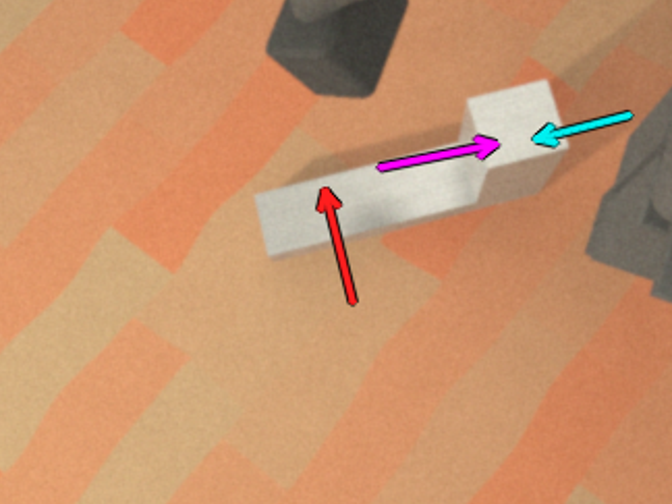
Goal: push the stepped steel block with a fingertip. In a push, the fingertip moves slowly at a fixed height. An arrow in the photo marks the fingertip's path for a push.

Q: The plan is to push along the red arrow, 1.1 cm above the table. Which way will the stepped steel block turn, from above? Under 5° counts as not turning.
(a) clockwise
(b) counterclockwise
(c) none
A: a
